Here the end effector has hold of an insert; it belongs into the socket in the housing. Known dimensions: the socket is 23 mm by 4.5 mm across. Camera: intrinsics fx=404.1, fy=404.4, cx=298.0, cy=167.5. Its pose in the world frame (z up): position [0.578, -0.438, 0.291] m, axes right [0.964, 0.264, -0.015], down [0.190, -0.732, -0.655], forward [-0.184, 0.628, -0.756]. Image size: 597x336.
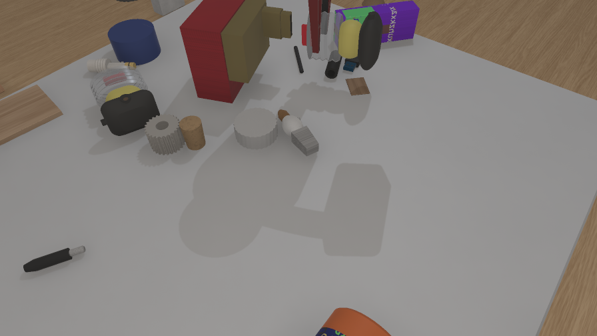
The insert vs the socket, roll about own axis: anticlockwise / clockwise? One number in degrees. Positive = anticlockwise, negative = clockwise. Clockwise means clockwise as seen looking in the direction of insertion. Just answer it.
-3
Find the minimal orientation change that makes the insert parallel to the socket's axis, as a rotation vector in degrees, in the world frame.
[0, 2, 0]
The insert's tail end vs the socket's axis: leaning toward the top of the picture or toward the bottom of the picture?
Up
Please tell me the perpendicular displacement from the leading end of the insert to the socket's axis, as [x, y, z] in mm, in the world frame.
[0.0, -0.4, 9.4]
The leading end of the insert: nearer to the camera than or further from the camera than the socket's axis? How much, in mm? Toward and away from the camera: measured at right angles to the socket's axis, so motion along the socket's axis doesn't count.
Can't tell exactly from this view: somewhere between 5.0 mm nearer and 12.0 mm further. A closer look or another angle would help.
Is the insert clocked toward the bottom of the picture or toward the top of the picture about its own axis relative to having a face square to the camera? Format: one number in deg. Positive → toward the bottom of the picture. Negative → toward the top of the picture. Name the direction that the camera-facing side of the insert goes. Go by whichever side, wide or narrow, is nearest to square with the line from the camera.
28
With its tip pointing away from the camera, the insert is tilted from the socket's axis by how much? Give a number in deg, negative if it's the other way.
1
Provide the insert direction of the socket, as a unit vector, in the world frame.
[-1.00, 0.00, 0.00]
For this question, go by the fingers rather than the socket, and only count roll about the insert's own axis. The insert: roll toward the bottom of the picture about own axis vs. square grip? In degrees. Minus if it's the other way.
-3
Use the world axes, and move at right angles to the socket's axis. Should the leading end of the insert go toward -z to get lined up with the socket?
No
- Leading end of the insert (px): (302,34)
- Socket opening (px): (291,25)
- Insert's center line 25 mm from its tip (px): (325,37)
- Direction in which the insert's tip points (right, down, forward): [-0.96, -0.16, 0.22]
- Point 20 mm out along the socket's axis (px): (310,27)
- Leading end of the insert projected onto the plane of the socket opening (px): (291,33)
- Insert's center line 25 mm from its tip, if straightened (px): (325,38)
